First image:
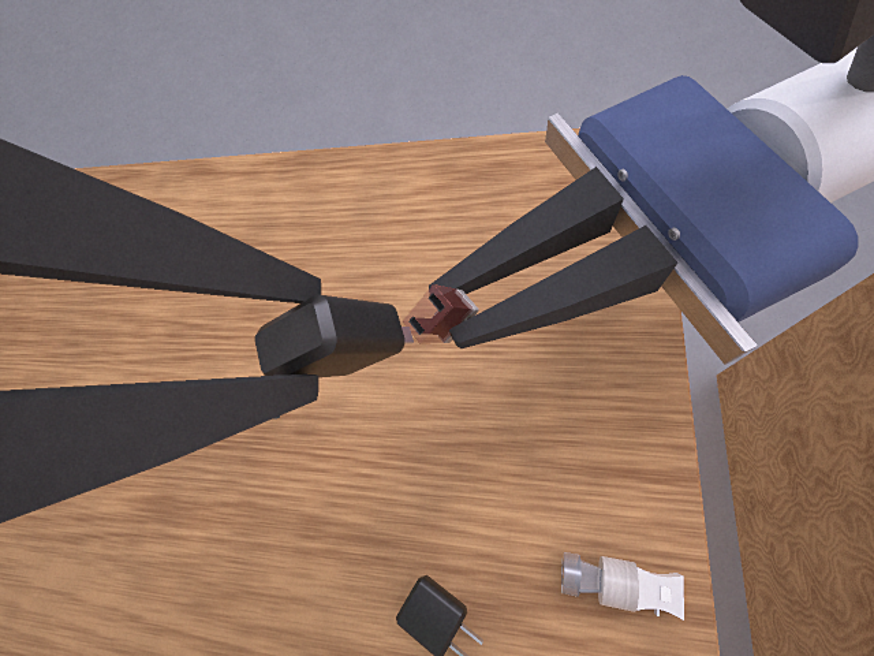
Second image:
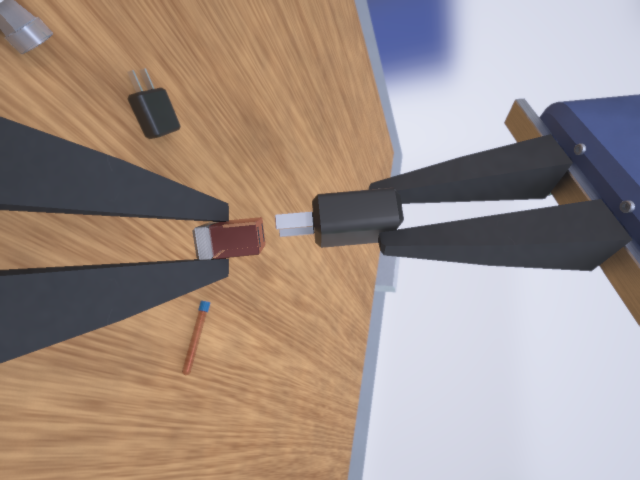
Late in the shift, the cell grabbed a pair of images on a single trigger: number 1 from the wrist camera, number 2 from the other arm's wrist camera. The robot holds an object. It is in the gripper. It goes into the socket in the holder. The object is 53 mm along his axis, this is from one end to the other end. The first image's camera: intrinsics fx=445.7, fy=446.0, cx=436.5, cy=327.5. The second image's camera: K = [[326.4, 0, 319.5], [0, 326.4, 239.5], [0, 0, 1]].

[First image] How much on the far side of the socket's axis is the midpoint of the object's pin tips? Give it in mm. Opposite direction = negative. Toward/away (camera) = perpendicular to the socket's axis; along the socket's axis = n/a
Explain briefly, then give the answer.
The first image: tip at [398, 341], socket at [426, 314]
The second image: tip at [277, 226], socket at [261, 234]
Let g be the gap along the axis, d the offset away from the first image's camera, and s the offset downward in the first image
s ≈ 10.8 mm
In the first image it looks 9.9 mm out along the axis: 0.55 g + 0.84 d - 0.05 s = 9.9
In the second image it looks 7.4 mm out along the axis: 0.99 g + 0.11 d + 0.09 s = 7.4
Solving: g = 5.5 mm, d = 8.8 mm
Answer: 8.8
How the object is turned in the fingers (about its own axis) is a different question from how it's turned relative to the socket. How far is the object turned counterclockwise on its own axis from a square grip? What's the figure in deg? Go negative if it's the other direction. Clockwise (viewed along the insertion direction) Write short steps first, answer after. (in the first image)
Across its tip, its midline runs from [395, 333] to [400, 348]
Square in the fingers, that would run from [398, 333] to [397, 349]
So it's rolled about 21° counterclockwise
Answer: 21
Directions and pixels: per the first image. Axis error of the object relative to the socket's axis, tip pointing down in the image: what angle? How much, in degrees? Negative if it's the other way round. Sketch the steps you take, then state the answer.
Tip at [398, 341]
50 mm back along its center line: [295, 339]
If it were straight, that would be at [295, 341]
The difference has a component of 2.3 px up in the image
At about 3.44 px/mm, that's 2.3 / 3.44 = 0.7 mm
Its rear end leans asin(0.7 / 50) = 1° that way, so its tip points down in the image
Answer: 1
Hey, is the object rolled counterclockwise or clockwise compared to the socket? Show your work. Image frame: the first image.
Across its tip, its midline runs from [395, 333] to [400, 348]
Matched to the socket, that would run from [393, 335] to [402, 347]
So it's rolled about 23° clockwise
Answer: clockwise
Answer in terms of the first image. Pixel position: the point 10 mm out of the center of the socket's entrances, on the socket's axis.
[411, 312]
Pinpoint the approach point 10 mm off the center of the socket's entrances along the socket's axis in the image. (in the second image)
[285, 232]
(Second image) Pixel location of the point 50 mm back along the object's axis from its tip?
[387, 216]
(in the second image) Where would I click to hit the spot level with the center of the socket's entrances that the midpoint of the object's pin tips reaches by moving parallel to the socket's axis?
[264, 227]
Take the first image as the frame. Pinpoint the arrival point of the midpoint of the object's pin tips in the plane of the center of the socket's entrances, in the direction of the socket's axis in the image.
[406, 341]
